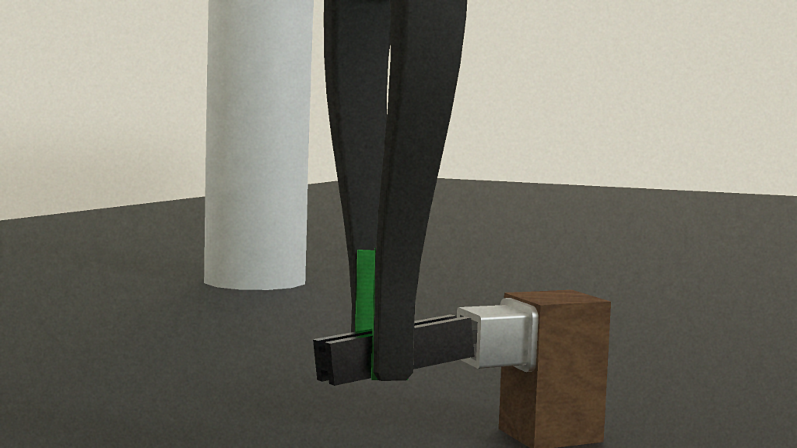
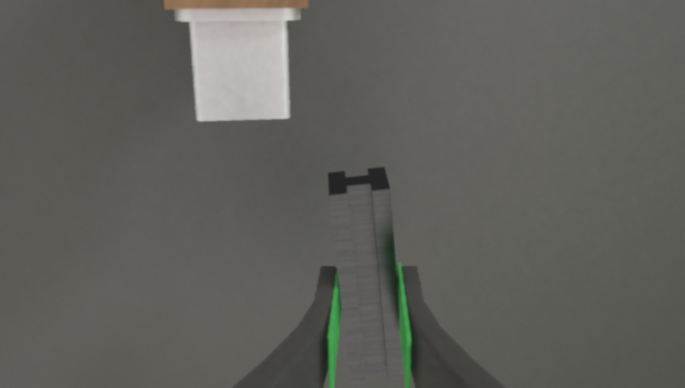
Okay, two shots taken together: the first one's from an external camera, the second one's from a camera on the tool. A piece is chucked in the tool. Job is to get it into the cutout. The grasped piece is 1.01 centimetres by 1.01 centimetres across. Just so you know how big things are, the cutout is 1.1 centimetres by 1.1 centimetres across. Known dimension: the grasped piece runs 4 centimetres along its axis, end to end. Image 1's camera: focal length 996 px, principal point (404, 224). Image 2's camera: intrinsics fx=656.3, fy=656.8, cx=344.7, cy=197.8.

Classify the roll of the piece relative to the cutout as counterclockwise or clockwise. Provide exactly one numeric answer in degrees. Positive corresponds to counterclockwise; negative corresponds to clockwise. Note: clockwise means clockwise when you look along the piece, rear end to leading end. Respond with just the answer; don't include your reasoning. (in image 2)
6.0
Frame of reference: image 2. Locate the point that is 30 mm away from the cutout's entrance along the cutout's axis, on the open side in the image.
(252, 273)
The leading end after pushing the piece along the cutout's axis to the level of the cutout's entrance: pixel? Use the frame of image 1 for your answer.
(500, 332)
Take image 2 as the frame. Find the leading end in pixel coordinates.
(357, 180)
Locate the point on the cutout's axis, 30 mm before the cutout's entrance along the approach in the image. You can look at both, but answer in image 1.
(369, 343)
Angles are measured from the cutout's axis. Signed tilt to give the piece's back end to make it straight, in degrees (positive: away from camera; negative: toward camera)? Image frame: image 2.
-5.4°
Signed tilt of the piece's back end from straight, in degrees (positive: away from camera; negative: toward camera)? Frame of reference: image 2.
+5.4°
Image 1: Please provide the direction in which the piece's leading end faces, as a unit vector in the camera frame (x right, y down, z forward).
[0.87, -0.11, 0.48]
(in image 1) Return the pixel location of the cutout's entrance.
(467, 337)
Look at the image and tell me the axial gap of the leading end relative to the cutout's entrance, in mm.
11.5 mm
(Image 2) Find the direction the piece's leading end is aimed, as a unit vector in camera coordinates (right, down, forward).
[-0.10, -0.91, -0.41]
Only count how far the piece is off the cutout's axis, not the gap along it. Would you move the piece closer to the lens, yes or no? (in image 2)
No
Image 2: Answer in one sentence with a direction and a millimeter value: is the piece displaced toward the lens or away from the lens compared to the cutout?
It is displaced 3.9 mm toward the lens.
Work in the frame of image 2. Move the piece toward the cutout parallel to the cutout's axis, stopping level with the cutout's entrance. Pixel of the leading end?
(358, 113)
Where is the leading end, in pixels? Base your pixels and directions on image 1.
(462, 335)
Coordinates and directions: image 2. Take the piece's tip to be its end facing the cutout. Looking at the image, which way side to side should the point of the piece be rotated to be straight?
Right
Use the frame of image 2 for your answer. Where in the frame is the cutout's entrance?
(243, 111)
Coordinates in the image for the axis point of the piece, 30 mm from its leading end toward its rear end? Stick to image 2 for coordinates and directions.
(371, 326)
